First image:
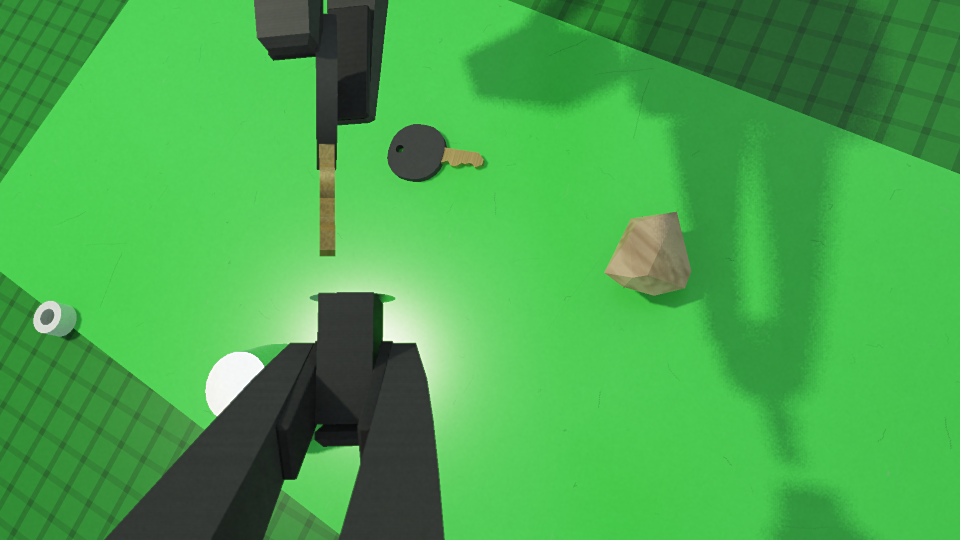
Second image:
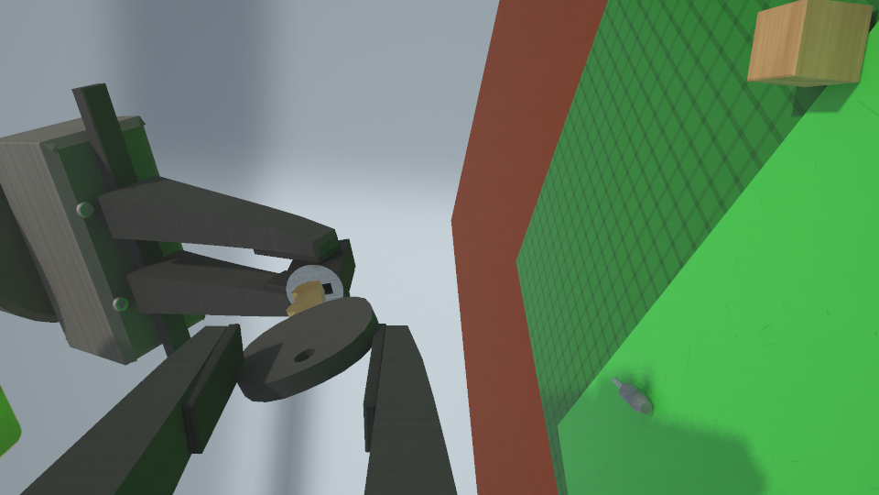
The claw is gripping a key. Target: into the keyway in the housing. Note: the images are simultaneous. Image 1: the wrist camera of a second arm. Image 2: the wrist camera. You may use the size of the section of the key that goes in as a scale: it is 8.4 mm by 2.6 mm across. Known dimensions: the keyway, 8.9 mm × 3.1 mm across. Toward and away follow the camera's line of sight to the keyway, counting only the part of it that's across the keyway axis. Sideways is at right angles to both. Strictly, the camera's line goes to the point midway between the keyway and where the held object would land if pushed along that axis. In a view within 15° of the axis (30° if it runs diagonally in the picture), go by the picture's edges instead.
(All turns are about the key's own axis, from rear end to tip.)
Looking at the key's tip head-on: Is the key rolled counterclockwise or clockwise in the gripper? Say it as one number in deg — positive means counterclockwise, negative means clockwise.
-22

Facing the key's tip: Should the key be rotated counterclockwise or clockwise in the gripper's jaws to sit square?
counterclockwise
